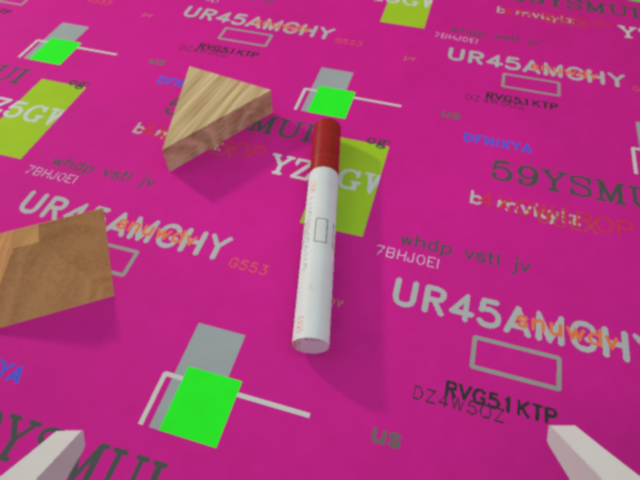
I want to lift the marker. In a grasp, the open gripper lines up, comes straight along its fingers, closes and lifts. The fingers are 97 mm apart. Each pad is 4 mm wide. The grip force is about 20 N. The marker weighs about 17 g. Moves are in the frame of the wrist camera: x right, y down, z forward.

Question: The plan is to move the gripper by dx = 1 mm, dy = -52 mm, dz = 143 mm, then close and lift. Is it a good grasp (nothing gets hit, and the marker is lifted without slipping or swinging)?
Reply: No

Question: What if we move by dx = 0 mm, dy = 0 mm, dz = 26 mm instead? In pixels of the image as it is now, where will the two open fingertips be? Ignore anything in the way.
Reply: (131, 398) and (502, 394)
